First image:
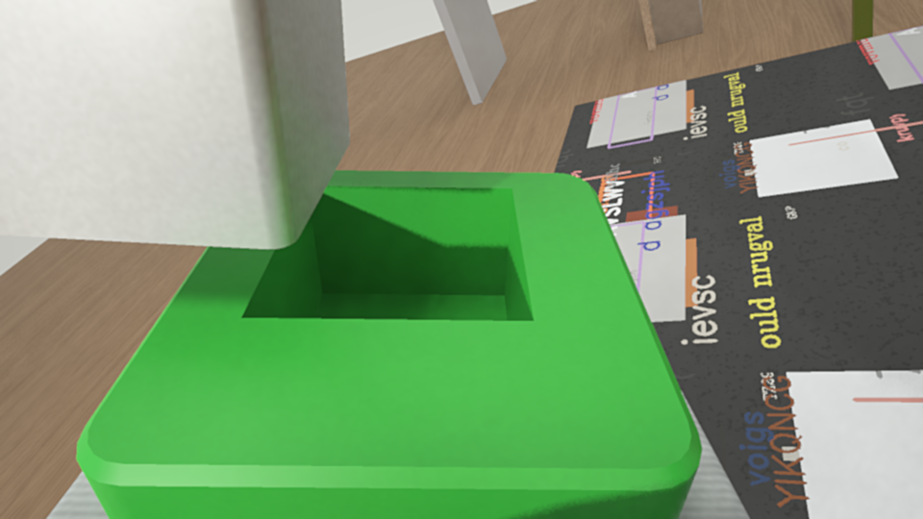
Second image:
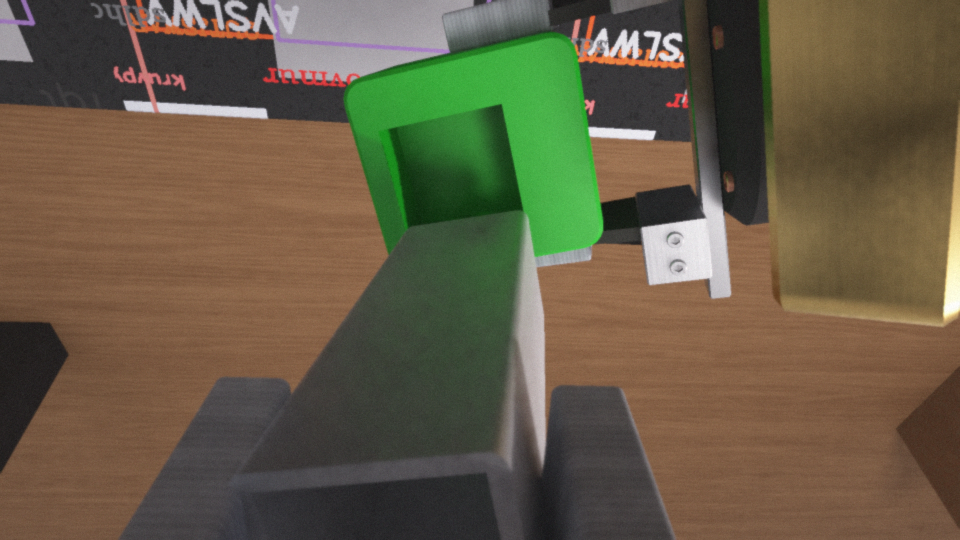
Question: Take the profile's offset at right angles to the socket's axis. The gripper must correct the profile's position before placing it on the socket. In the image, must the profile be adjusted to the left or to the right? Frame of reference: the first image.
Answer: To the right
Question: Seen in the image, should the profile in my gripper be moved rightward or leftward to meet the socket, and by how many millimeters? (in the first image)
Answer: Rightward, 22.1 mm
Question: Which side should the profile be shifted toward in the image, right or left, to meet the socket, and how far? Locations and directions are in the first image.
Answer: Right, 22.1 mm
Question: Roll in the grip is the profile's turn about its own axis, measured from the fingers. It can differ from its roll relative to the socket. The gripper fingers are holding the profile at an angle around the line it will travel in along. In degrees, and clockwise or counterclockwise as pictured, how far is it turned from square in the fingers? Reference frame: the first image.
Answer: 13 degrees, counterclockwise
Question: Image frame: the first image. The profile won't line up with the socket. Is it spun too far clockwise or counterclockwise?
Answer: It's spun 2° too far clockwise.
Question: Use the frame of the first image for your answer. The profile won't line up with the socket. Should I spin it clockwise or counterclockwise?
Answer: Spin it 2° counterclockwise.
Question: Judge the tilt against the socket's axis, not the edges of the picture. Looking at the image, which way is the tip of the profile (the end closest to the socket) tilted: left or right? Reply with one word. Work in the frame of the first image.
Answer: left
